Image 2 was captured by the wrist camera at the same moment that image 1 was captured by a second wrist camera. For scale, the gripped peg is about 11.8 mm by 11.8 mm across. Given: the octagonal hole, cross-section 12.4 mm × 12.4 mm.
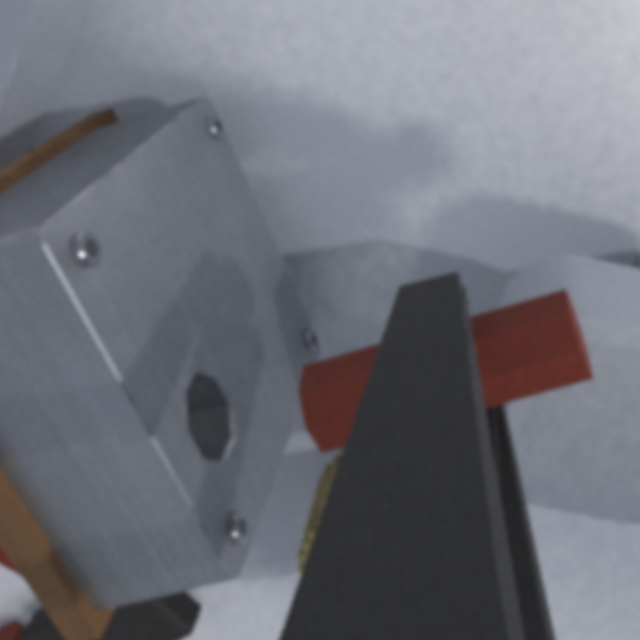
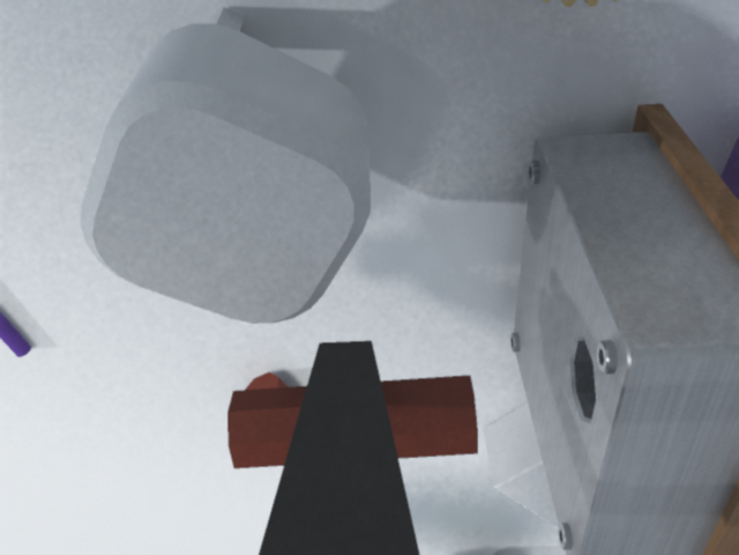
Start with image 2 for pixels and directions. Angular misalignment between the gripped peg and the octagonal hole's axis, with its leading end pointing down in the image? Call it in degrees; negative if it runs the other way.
-0.9
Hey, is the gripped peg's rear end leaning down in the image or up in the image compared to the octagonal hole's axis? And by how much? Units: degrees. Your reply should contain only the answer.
Down, 0.9 deg
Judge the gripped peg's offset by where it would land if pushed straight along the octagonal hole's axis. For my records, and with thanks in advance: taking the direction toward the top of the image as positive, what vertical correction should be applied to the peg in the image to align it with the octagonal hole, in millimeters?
+4.6 mm
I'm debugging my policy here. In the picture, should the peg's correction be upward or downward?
Upward
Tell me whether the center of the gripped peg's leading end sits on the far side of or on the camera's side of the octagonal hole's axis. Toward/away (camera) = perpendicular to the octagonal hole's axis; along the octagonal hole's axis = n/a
Camera's side
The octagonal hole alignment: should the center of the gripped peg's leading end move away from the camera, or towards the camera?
Away
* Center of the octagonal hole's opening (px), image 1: [212, 415]
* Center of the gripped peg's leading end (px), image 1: [319, 408]
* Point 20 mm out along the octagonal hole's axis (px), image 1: [339, 383]
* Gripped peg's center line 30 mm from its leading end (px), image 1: [528, 348]
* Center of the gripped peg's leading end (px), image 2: [472, 414]
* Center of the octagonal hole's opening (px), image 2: [582, 379]
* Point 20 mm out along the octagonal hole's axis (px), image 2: [457, 385]
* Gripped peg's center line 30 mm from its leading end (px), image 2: [281, 426]
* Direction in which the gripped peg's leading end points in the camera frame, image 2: [1.00, -0.07, -0.04]
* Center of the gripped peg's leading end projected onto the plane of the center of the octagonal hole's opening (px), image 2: [591, 408]
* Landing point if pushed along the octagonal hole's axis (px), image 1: [197, 438]
